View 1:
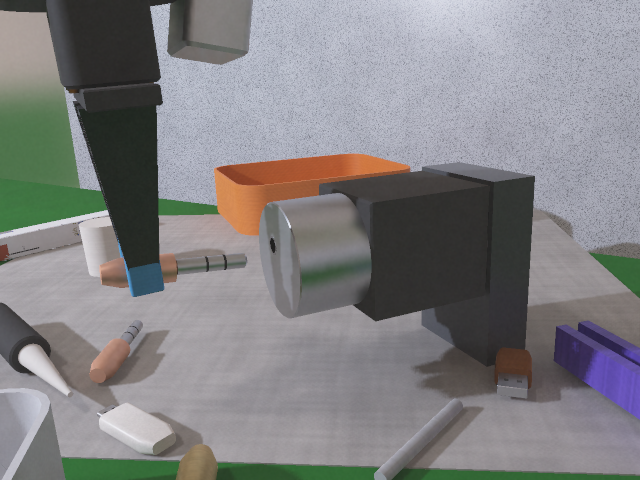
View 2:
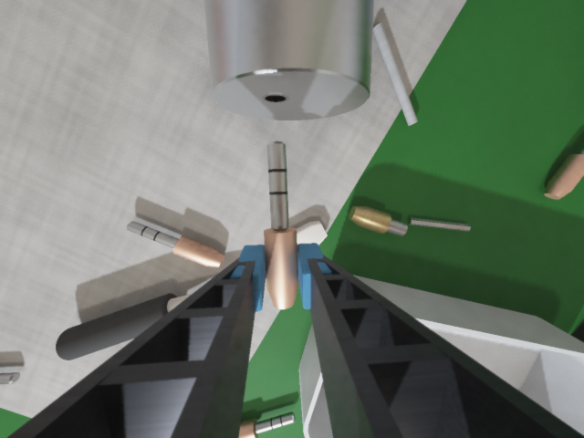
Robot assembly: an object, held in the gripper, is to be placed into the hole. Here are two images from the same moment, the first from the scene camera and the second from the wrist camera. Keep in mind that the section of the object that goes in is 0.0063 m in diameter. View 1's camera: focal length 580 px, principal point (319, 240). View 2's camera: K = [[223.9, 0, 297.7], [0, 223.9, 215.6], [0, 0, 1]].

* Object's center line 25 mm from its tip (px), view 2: (279, 215)
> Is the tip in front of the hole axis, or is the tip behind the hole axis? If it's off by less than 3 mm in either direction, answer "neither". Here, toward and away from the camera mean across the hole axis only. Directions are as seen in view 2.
Behind
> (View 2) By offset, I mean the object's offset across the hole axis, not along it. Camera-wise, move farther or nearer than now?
Nearer
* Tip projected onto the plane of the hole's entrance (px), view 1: (273, 255)
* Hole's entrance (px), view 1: (272, 245)
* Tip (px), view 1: (245, 260)
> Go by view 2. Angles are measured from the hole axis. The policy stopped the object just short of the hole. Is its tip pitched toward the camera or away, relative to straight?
Its tip is pitched away from the camera.
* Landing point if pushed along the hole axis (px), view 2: (275, 102)
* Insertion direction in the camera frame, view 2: [-0.02, -0.98, -0.19]
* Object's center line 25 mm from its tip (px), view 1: (186, 266)
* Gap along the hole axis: 12 mm
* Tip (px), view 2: (276, 142)
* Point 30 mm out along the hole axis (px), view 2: (278, 195)
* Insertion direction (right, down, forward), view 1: [0.91, -0.15, 0.39]
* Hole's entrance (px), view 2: (275, 98)
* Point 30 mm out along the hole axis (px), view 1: (203, 257)
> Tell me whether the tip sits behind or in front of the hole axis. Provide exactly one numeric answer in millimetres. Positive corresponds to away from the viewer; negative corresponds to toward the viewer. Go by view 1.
2
